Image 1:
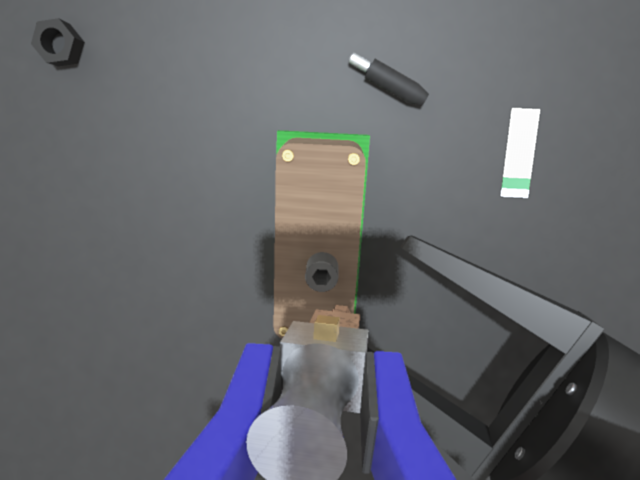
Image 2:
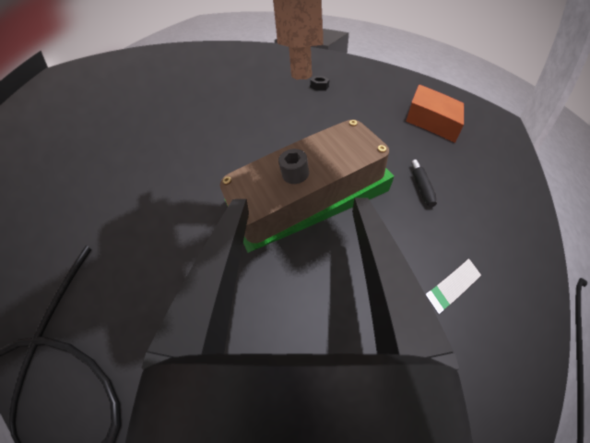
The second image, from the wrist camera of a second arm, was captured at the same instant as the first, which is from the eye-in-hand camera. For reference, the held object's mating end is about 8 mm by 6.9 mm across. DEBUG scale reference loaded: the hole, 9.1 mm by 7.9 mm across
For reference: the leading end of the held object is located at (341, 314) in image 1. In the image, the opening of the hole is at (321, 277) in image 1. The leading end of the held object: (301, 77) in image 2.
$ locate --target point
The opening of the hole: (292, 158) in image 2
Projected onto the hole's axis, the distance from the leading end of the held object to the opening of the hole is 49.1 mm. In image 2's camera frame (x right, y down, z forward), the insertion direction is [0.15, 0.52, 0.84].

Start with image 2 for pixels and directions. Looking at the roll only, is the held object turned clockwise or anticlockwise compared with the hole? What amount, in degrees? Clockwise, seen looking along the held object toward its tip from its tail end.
0 deg
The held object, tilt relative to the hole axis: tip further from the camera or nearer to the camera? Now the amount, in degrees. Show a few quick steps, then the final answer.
Tip at (301, 77)
20 mm back along its center line: (298, 27)
If it were straight, that would be at (294, 29)
The difference has a component of 2.6 px further from the camera
At about 0.77 px/mm, that's 2.6 / 0.77 = 3.4 mm
Its tail end leans asin(3.4 / 20) = 10° that way, so its tip points nearer to the camera
=> nearer, 10 deg
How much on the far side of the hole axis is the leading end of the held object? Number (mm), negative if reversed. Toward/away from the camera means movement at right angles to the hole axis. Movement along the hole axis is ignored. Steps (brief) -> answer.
Image 2: tip at (301, 77), hole at (292, 158)
Image 1: tip at (341, 314), hole at (321, 277)
Let g be the gap along the axis, d the offset away from image 2's camera, and s the offset to the right in image 2
s ≈ 10.3 mm
In image 2 it looks 31.0 mm out along the axis: 0.71 g + 0.7 d - 0.04 s = 31.0
In image 1 it looks 8.1 mm across the axis (right is positive): -0.94 d + 0.34 s = 8.1
Solving: g = 49.1 mm, d = -4.9 mm
=> -4.9
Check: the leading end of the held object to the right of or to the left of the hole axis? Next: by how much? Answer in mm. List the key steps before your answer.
Tip at (301, 77), hole at (292, 158)
Gap along the axis ≈ 49.1 mm
Pushed straight in, it lands at (312, 161)
Its miss has a component of 19.7 px to the right
Scale that way ≈ 1.91 px/mm
Offset = 19.7 / 1.91 = 10.3 mm
=> right, 10.3 mm
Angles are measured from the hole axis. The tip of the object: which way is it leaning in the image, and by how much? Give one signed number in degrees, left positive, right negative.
5°
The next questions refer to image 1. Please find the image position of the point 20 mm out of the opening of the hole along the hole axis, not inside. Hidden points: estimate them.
(319, 296)
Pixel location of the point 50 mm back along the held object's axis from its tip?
(318, 381)
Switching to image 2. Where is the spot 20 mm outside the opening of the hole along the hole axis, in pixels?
(286, 129)
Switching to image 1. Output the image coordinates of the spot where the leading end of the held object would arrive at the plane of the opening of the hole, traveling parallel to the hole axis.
(340, 262)
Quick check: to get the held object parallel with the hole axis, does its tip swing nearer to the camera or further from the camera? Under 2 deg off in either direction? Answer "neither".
nearer
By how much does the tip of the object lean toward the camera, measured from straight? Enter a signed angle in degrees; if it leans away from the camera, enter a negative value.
-8°
